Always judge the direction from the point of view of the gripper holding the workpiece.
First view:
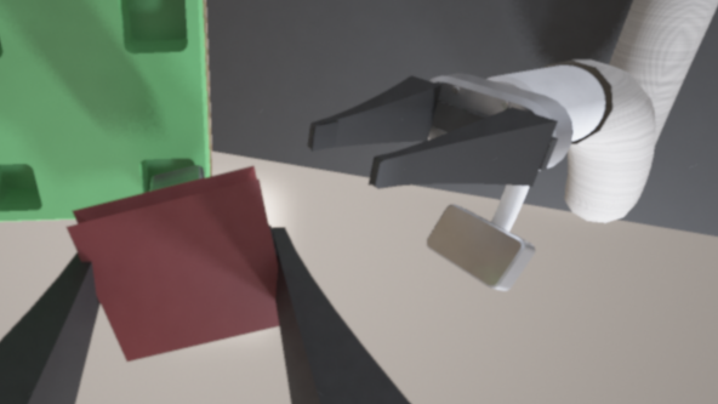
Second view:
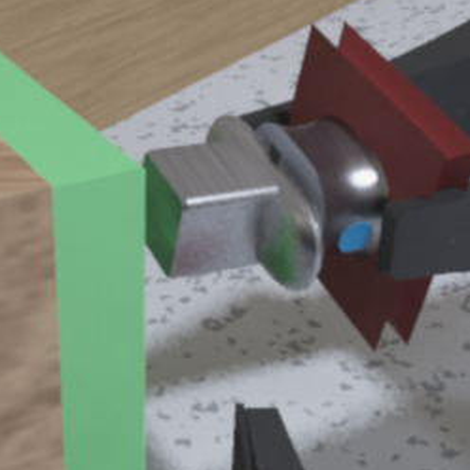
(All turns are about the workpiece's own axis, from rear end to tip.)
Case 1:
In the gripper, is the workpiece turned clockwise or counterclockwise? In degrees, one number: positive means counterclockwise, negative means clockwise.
+13.6
